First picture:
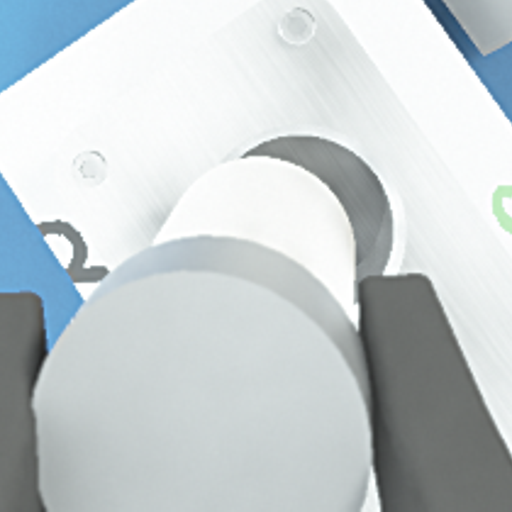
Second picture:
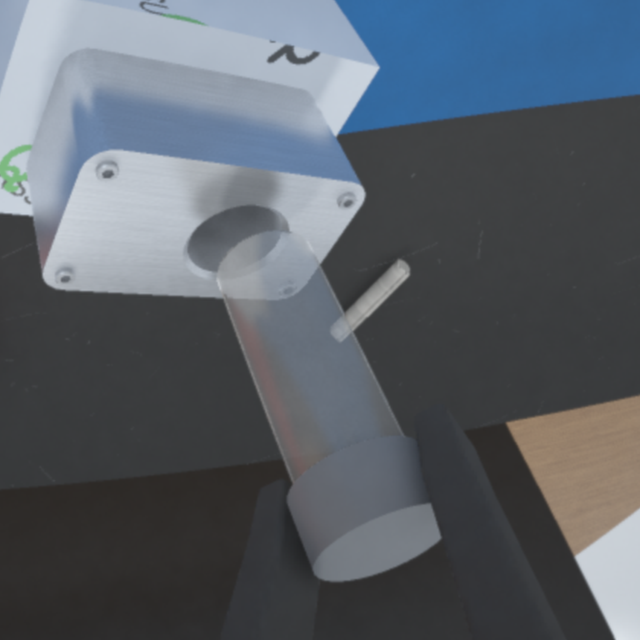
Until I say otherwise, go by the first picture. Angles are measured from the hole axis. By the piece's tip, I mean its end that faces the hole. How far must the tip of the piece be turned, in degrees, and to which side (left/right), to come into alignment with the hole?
2 degrees, left
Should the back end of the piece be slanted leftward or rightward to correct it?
It should be slanted rightward.
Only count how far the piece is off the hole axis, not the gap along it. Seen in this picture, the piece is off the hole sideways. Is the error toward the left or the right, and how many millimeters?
Toward the left, 4.9 mm
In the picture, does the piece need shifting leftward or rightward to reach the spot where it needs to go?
It needs shifting rightward.
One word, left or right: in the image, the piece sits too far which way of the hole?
left
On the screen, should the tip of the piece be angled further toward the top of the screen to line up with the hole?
No
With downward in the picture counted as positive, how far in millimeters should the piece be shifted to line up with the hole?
-1.4 mm
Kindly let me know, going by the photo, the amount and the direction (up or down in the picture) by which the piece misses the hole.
Down, 1.4 mm
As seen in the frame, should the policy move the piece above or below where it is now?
Above
